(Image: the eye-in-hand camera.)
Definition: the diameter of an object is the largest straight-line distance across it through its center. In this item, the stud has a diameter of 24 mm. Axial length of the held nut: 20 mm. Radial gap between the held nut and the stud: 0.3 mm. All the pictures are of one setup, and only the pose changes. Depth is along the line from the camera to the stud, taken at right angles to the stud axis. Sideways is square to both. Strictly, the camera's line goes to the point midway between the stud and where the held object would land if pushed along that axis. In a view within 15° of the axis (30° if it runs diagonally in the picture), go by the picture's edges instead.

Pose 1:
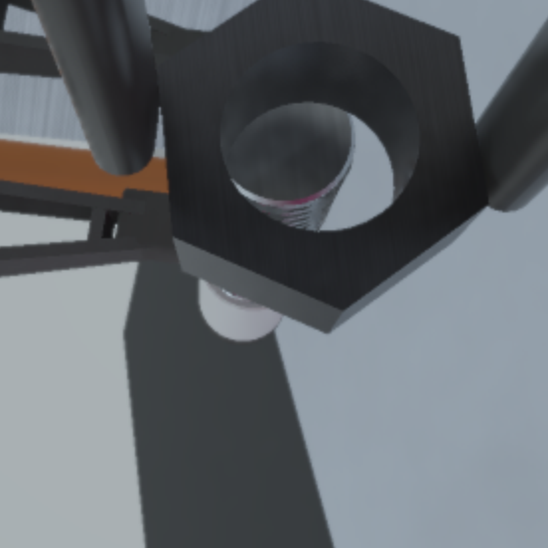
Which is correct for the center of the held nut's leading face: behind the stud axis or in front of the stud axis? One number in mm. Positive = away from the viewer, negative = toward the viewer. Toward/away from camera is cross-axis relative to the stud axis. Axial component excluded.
-9.4

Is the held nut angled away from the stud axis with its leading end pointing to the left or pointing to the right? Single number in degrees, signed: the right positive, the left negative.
2
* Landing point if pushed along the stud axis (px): (301, 199)
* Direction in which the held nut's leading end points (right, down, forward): [0.01, 0.24, 0.97]

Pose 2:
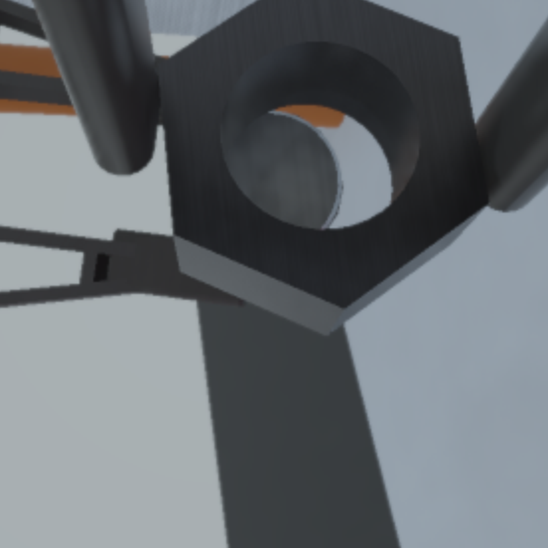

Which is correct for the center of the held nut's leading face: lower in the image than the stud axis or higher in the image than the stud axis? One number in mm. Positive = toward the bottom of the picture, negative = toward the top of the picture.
1.7

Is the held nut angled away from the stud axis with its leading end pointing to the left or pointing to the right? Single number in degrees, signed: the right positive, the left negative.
-2
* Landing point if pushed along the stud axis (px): (303, 193)
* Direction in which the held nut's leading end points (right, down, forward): [-0.01, 0.26, 0.97]

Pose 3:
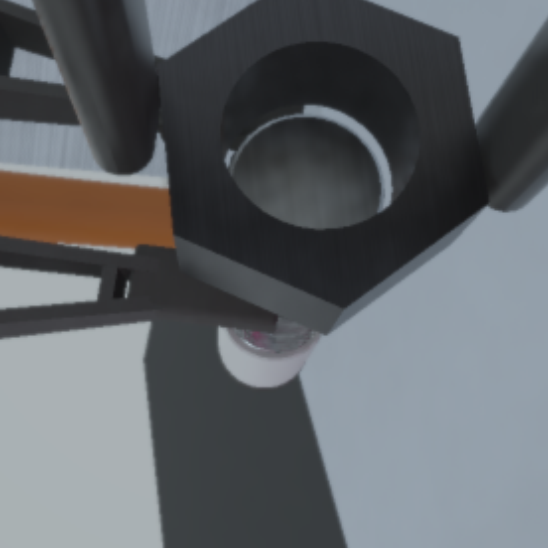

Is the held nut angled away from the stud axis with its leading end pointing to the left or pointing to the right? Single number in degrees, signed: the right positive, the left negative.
0
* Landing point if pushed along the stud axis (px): (305, 186)
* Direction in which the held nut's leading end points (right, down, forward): [-0.01, 0.26, 0.97]

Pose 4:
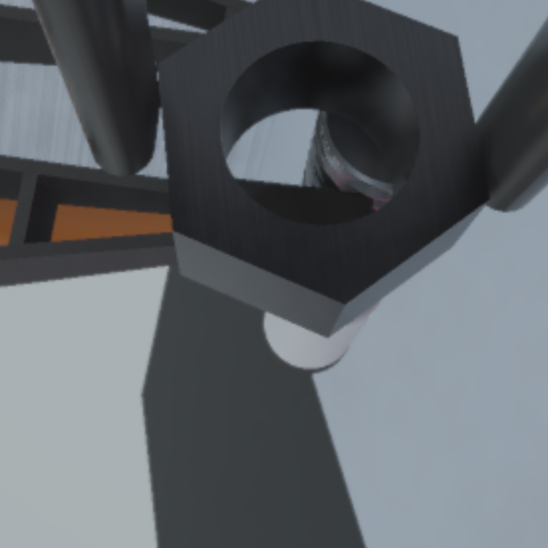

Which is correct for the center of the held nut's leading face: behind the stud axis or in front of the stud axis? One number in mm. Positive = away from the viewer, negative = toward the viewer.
-15.9

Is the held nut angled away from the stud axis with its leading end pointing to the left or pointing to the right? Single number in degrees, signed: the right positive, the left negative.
0
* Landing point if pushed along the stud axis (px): (306, 190)
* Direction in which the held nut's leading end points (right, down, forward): [0.00, 0.30, 0.95]

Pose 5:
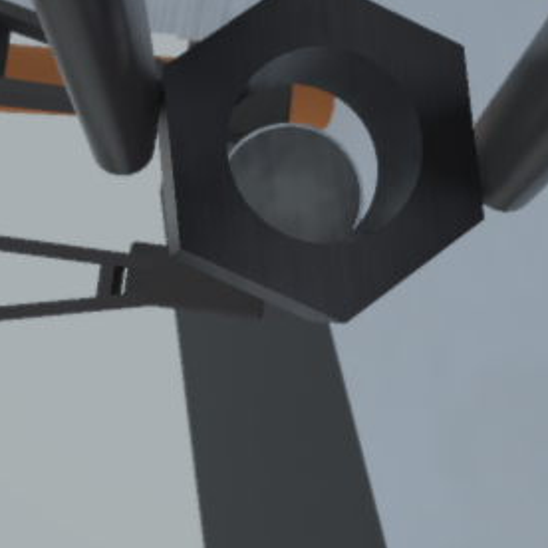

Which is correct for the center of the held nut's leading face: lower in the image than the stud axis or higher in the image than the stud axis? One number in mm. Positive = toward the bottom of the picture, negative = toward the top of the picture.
-3.0

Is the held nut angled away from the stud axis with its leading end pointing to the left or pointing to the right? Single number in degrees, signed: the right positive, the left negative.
-8
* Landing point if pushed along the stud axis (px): (291, 176)
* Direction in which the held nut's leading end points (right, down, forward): [-0.13, 0.08, 0.99]

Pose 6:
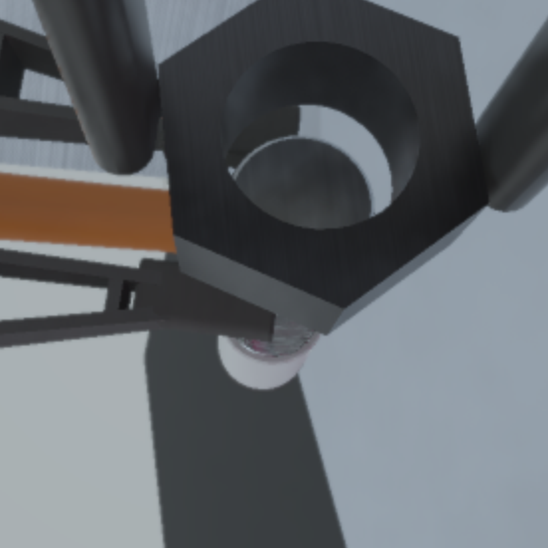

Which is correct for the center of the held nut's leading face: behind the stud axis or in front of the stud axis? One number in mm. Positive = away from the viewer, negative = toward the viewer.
0.0

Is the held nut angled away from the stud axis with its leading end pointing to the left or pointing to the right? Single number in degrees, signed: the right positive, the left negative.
0
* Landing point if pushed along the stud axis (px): (300, 204)
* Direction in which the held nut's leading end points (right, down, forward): [-0.01, 0.26, 0.97]

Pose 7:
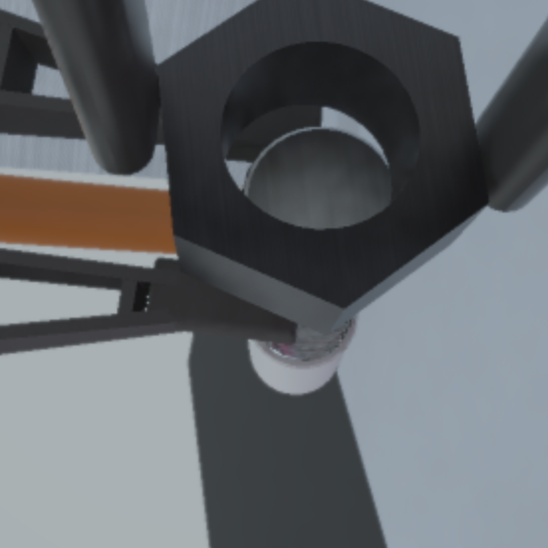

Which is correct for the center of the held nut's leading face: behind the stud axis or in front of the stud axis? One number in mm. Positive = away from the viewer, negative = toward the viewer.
1.1

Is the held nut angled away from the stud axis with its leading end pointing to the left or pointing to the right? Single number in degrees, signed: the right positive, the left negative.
-3
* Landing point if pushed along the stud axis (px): (305, 188)
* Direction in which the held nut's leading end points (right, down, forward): [-0.01, 0.26, 0.97]
